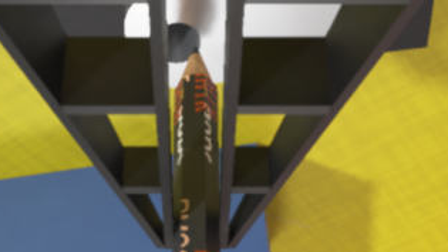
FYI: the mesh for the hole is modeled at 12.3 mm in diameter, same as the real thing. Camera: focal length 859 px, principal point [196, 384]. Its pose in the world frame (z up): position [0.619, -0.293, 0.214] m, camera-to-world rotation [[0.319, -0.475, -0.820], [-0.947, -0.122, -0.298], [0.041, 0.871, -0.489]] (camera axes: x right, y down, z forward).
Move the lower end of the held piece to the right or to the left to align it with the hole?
Left
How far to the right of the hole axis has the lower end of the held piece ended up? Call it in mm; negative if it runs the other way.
4.7
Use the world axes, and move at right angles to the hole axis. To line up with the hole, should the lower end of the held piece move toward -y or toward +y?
+y
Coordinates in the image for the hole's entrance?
[176, 43]
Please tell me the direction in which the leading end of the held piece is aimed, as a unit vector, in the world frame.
[0.08, -0.02, -1.00]
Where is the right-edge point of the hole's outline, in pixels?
[201, 42]
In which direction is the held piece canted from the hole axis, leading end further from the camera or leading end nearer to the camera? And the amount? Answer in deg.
4 degrees nearer
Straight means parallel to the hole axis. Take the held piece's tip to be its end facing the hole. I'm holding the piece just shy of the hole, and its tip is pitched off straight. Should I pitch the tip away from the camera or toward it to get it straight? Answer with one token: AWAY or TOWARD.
AWAY
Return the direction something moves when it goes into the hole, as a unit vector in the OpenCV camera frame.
[-0.04, -0.87, 0.49]
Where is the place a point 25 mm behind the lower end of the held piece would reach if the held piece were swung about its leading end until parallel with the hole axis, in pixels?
[200, 121]
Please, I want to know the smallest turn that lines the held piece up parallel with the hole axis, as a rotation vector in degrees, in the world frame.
[1, 5, 0]
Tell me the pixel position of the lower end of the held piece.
[195, 48]
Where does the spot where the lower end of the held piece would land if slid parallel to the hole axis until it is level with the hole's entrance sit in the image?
[195, 43]
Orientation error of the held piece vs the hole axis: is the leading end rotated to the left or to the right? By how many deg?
2 degrees right
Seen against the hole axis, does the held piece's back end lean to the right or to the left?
Left
